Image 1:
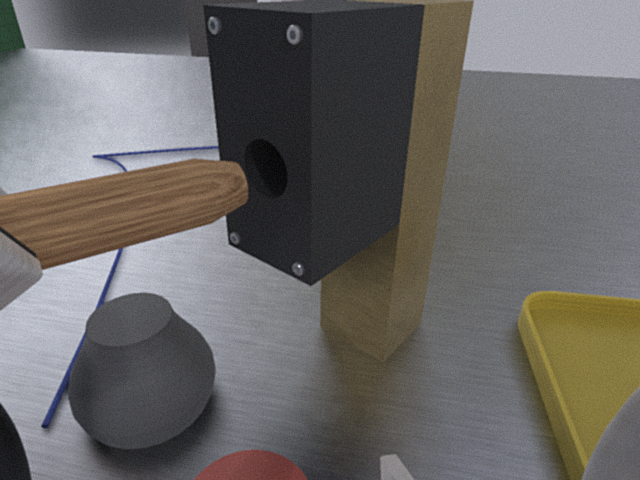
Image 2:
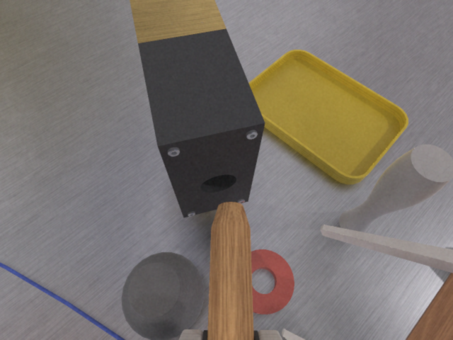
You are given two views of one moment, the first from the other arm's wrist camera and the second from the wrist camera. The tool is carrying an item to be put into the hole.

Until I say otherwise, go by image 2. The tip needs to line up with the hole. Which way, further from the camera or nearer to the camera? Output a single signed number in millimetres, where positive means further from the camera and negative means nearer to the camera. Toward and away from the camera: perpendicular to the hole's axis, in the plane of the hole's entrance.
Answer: 0

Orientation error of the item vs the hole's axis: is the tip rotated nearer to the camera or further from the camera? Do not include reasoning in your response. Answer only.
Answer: further

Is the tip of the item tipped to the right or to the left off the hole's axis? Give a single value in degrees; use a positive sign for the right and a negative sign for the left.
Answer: 15

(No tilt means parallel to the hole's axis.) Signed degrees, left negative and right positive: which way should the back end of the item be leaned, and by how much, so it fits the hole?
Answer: +15°

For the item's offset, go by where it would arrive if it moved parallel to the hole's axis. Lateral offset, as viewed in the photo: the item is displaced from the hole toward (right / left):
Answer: Right
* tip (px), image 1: [238, 183]
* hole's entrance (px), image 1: [265, 169]
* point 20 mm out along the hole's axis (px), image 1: [218, 187]
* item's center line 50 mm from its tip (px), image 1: [60, 224]
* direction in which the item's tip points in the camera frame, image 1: [0.82, -0.28, 0.50]
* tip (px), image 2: [230, 206]
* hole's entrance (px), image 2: [218, 184]
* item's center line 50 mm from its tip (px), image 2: [230, 312]
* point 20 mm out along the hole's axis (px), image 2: [228, 217]
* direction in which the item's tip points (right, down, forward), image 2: [0.01, -0.88, 0.47]
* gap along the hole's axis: 15 mm
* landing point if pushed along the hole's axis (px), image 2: [223, 182]
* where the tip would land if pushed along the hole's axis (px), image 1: [271, 169]

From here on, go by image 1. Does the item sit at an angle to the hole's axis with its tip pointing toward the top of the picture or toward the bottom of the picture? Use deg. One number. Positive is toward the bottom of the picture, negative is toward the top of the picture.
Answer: 8

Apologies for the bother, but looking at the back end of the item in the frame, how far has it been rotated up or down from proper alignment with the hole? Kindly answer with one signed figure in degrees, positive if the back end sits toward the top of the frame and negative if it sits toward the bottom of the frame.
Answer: +8°
